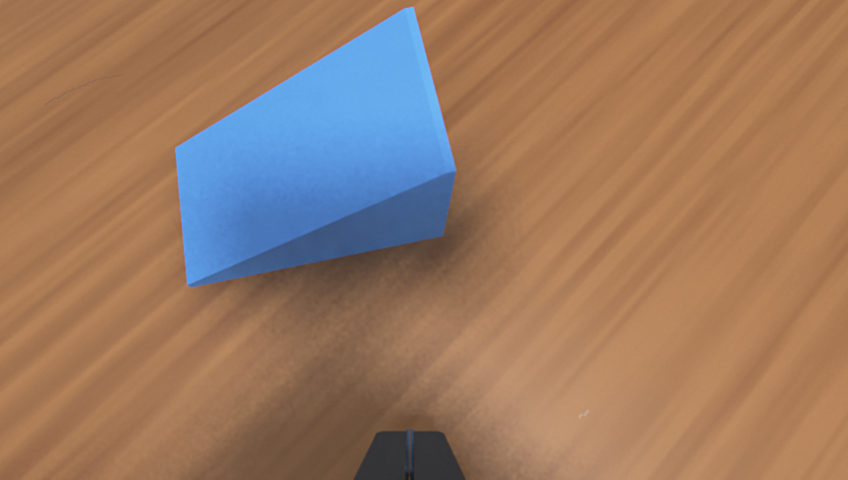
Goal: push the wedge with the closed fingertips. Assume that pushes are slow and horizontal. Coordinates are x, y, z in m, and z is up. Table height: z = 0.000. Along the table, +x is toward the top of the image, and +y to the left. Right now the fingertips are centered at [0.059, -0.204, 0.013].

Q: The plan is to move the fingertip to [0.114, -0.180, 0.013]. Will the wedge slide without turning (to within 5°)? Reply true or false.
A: false
